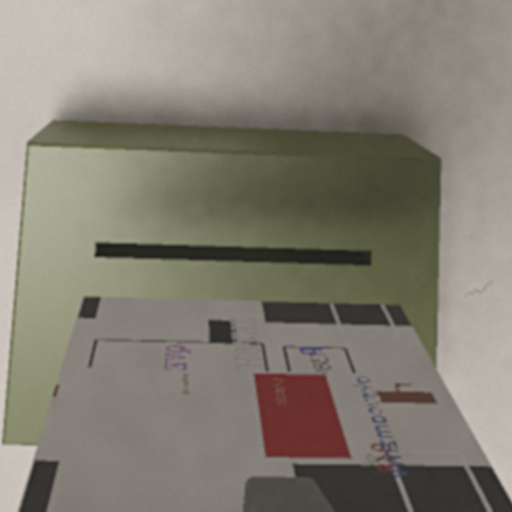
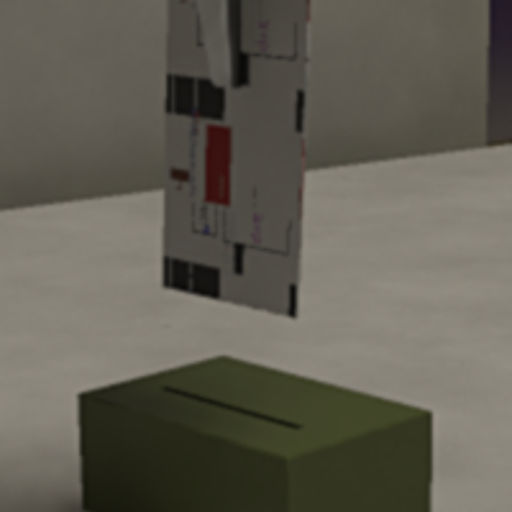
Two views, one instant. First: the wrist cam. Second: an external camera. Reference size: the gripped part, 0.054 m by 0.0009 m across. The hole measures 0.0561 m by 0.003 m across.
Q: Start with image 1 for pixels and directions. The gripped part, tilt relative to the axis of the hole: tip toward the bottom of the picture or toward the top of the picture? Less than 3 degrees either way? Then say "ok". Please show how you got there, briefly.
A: Tip at x=243, y=302
50 mm back along its center line: x=267, y=470
If it were straight, that would be at x=267, y=441
The difference has a component of 30.2 px toward the bottom of the picture
At about 9.23 px/mm, that's 30.2 / 9.23 = 3.3 mm
Its back end leans asin(3.3 / 50) = 4° that way, so its tip points toward the top of the picture
Answer: up
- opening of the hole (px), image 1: x=234, y=254
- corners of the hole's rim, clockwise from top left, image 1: x=95, y=241, x=372, y=250, x=371, y=266, x=94, y=257
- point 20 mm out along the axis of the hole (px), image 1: x=240, y=283
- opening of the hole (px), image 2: x=229, y=407
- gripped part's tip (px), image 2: x=228, y=302
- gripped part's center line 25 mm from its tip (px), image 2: x=230, y=212
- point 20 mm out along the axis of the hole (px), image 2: x=228, y=338
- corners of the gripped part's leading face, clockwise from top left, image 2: x=165, y=288, x=167, y=287, x=295, y=318, x=292, y=318
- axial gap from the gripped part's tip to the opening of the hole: 30.1 mm
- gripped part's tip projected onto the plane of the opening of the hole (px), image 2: x=230, y=407
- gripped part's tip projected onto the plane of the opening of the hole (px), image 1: x=234, y=254
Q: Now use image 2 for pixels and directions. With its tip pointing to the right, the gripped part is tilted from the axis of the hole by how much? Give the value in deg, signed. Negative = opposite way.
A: -3
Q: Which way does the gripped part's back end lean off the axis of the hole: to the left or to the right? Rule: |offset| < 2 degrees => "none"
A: right
